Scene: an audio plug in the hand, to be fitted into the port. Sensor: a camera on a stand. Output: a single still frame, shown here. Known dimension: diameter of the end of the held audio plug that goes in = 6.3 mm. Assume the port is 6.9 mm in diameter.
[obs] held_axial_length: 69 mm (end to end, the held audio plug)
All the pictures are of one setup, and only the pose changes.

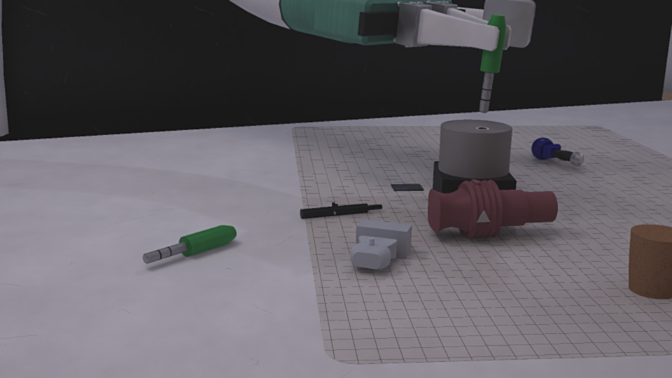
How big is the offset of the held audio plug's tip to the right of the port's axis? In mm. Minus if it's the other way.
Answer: -0.1

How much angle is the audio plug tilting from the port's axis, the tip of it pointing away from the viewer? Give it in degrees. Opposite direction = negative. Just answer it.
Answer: 3

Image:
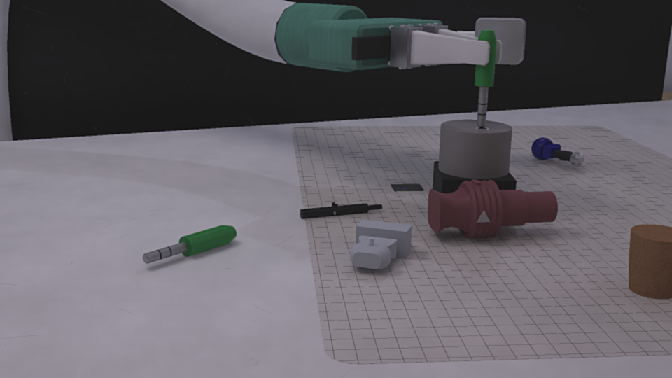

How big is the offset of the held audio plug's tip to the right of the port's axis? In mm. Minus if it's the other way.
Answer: -1.0

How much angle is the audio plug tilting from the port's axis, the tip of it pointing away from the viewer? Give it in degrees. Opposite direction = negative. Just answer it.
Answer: 0

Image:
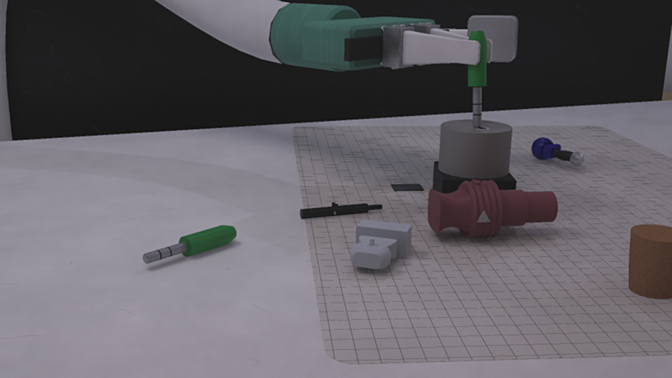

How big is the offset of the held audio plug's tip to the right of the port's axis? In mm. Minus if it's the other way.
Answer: -3.7

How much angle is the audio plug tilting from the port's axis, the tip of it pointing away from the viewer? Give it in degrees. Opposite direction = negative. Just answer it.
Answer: -5

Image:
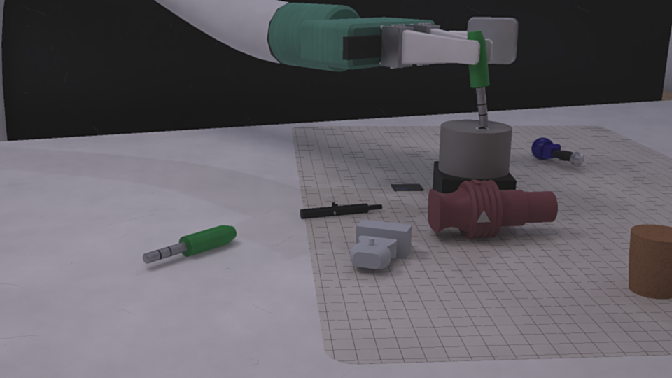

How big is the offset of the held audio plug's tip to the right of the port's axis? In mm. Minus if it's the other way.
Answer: 1.3

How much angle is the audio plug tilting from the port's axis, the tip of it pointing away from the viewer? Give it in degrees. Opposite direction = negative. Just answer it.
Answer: 0

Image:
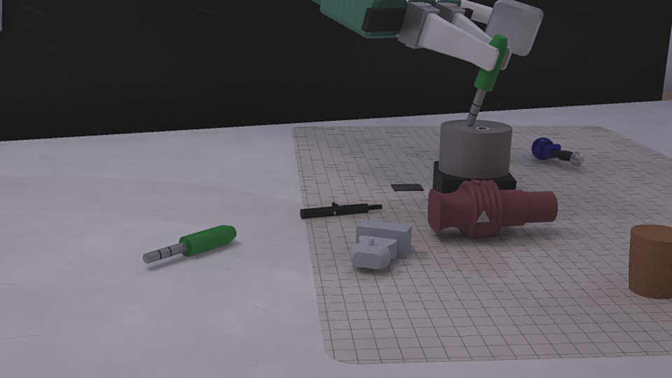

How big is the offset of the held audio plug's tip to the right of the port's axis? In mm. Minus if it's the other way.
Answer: -9.6

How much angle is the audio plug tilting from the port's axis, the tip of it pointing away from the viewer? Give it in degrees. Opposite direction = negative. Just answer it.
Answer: 10

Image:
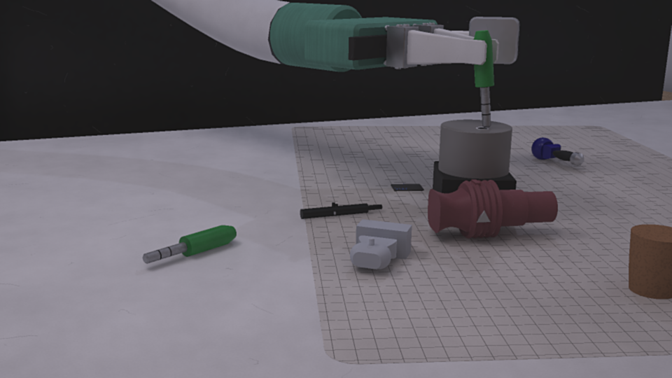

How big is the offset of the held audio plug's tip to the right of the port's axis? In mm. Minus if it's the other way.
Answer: 3.0

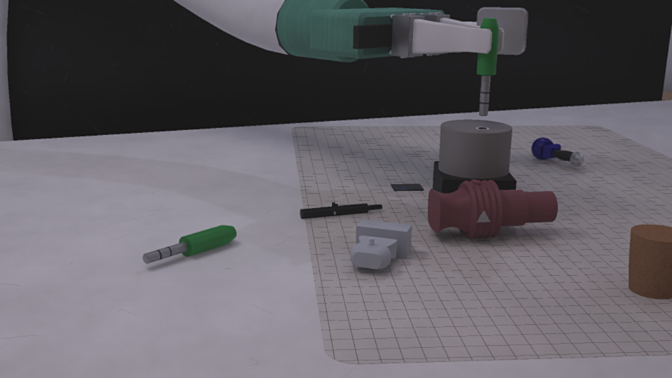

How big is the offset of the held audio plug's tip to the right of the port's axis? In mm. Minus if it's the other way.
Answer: 0.0

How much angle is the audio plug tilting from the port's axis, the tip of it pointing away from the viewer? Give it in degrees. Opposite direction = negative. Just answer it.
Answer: 0

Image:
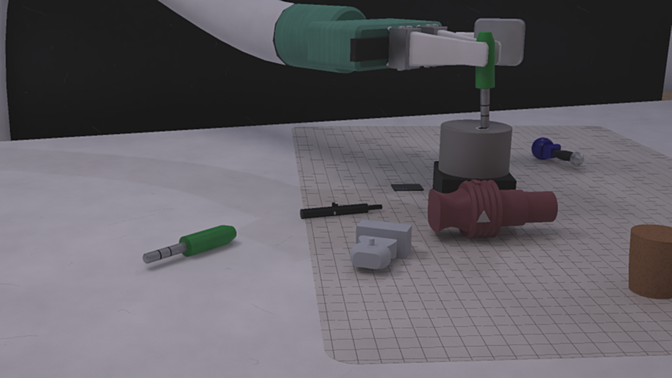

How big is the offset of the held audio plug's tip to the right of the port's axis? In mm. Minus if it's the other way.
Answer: 1.7

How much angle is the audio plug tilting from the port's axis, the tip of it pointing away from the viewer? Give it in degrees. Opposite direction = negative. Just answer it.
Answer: 3
